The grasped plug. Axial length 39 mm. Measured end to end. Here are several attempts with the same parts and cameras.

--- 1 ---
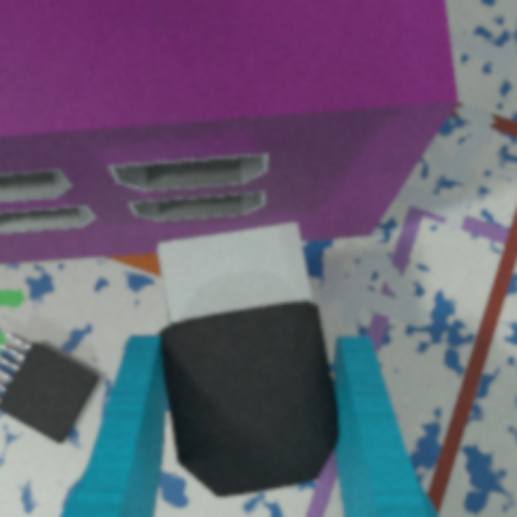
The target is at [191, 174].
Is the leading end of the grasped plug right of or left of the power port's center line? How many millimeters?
4 mm right
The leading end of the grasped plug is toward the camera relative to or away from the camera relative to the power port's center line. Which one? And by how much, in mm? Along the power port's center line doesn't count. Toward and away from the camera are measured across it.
8 mm away
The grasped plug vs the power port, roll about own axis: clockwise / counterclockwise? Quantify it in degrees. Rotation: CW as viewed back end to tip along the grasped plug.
6 degrees clockwise
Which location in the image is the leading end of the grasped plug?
[224, 241]
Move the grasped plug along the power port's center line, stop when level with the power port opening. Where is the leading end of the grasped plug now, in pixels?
[220, 184]

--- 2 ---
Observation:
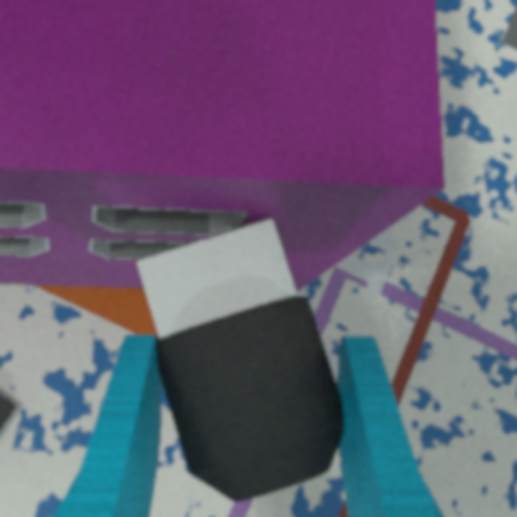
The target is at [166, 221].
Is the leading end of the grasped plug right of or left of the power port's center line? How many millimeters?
6 mm right
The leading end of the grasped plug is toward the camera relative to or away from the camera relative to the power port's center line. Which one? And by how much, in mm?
2 mm away
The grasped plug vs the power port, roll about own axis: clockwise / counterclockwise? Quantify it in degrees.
10 degrees counterclockwise
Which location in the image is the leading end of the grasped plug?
[205, 246]
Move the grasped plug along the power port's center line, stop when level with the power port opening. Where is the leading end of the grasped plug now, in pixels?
[206, 225]

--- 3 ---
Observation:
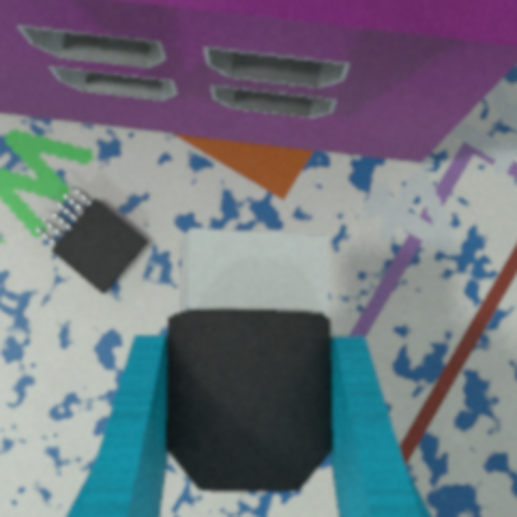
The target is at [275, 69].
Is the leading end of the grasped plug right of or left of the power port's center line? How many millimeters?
1 mm left
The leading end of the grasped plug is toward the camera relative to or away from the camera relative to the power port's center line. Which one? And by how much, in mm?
5 mm toward
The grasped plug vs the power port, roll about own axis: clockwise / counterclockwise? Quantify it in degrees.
12 degrees clockwise
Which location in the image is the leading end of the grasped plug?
[249, 239]
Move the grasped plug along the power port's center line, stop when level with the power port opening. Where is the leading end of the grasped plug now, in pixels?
[271, 60]

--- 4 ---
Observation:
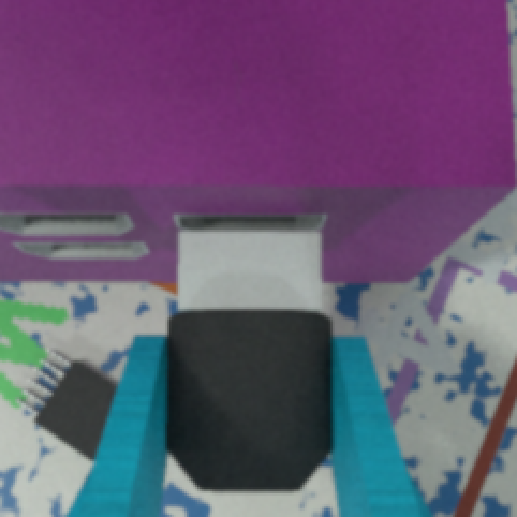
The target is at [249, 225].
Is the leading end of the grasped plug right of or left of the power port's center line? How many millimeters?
0 mm
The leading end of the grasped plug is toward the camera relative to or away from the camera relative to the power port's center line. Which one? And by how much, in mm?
0 mm
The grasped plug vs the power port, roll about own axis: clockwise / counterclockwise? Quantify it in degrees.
0 degrees
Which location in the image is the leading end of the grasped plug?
[249, 239]
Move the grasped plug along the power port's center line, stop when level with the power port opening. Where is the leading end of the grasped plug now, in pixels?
[249, 225]

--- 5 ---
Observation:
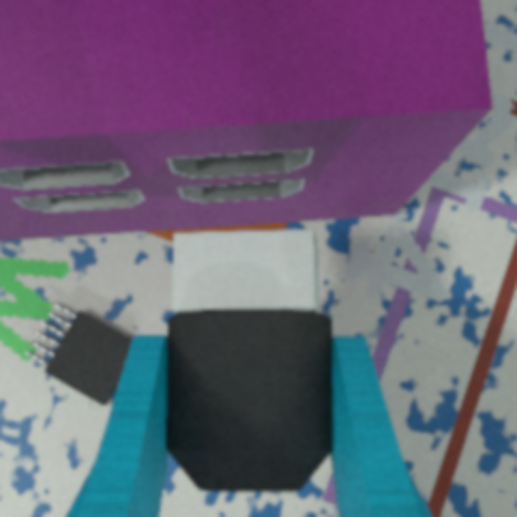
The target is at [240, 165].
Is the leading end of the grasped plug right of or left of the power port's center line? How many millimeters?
1 mm right
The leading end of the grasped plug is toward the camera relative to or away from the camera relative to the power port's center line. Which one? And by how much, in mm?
5 mm toward
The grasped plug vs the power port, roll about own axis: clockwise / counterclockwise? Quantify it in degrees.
8 degrees counterclockwise
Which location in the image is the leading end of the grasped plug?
[249, 239]
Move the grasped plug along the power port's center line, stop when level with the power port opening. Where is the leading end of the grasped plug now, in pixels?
[244, 157]

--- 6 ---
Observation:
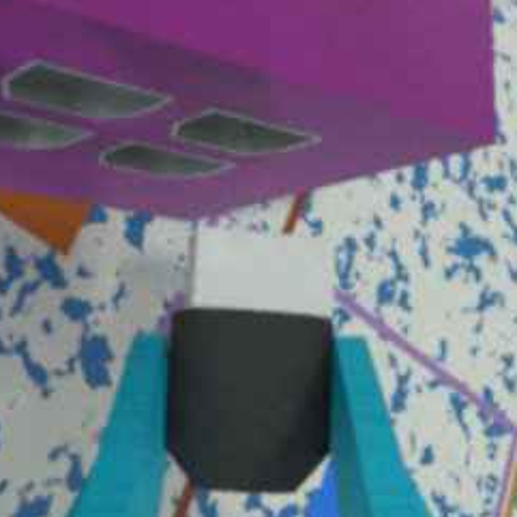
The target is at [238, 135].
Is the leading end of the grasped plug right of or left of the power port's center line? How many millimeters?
3 mm right
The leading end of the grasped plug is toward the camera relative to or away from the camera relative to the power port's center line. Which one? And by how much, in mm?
5 mm toward
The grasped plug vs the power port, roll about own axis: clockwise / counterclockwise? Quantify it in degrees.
26 degrees counterclockwise
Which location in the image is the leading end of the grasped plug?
[256, 239]
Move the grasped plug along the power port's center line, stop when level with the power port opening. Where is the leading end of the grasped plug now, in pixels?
[258, 127]

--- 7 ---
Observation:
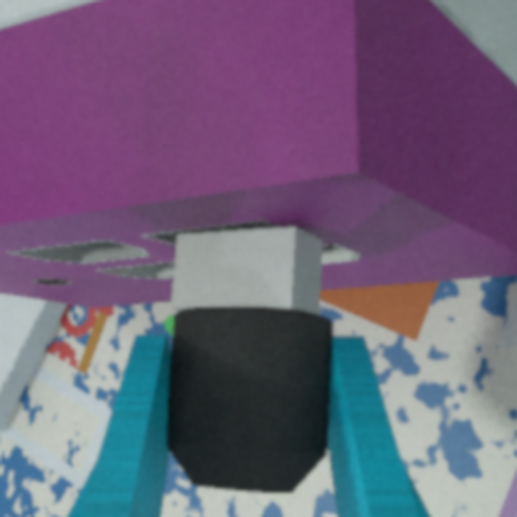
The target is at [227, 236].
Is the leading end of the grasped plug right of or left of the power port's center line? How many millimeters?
5 mm right
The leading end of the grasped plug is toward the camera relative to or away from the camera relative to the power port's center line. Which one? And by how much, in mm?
2 mm toward
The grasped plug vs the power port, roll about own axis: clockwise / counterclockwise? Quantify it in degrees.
1 degree clockwise
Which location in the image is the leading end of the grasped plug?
[258, 239]
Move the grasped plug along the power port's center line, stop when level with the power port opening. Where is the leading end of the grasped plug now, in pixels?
[258, 233]
